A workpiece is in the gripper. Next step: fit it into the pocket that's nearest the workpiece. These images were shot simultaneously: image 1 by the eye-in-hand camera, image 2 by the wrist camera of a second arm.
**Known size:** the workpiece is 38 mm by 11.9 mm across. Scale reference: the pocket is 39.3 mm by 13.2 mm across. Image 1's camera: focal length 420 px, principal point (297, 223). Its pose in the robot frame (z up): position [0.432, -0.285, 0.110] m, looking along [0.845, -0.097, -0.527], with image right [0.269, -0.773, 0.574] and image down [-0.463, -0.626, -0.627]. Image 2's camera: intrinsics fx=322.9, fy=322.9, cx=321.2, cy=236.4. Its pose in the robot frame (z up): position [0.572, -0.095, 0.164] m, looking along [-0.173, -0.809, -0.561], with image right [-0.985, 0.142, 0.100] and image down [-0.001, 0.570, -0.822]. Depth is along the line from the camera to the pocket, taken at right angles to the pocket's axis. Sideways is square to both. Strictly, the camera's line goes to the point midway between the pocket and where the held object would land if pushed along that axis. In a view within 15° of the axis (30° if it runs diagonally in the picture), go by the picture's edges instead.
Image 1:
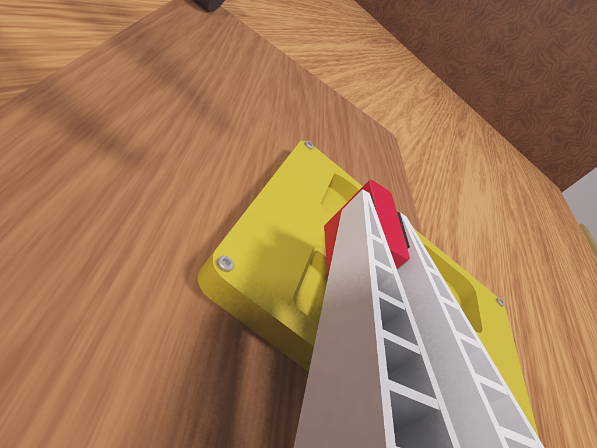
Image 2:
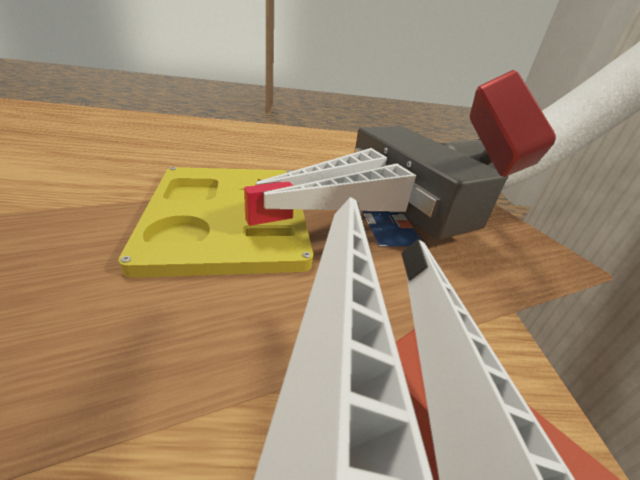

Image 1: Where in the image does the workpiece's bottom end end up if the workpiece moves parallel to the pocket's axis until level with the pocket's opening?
(318, 279)
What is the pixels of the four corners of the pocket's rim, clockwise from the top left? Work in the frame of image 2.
(245, 226), (292, 226), (293, 234), (245, 235)
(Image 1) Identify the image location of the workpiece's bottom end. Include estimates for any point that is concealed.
(337, 262)
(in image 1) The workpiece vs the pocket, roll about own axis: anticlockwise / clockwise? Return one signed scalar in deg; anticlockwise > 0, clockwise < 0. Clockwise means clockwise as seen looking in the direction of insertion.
18
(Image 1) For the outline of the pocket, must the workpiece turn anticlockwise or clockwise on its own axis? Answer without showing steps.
clockwise
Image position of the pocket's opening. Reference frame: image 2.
(269, 230)
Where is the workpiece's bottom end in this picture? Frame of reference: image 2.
(269, 218)
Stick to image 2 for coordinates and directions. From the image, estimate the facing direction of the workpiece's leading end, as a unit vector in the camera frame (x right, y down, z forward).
[-0.10, 0.83, 0.55]
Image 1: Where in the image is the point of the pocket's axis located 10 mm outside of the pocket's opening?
(336, 267)
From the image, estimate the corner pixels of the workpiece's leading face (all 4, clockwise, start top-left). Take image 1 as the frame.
(323, 225), (344, 236), (352, 305), (328, 293)
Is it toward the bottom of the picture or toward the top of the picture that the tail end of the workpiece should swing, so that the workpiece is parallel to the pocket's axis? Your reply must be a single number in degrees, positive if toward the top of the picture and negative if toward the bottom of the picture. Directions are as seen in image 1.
1
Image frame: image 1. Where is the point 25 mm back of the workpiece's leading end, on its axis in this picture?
(381, 222)
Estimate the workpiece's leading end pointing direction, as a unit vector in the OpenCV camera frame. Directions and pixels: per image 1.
[-0.58, 0.62, 0.52]
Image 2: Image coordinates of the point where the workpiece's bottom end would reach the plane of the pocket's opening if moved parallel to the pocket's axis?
(269, 231)
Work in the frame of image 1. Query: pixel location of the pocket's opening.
(321, 281)
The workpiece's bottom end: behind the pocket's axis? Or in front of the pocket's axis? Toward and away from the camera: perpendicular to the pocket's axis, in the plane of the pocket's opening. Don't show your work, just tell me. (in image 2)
in front
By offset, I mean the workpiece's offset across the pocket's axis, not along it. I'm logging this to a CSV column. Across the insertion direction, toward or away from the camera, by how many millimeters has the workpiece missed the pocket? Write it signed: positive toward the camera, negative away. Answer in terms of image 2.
1.2
